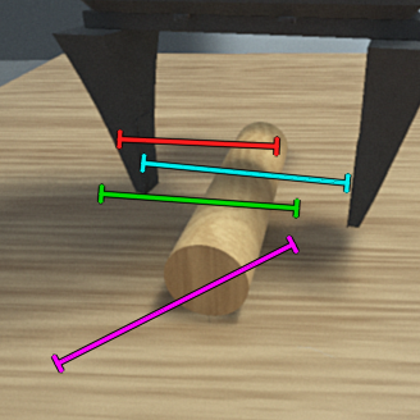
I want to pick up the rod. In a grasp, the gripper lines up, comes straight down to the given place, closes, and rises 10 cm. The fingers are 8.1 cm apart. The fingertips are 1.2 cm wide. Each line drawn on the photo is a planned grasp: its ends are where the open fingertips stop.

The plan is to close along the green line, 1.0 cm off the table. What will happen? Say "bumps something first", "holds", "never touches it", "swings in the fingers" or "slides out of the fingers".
holds
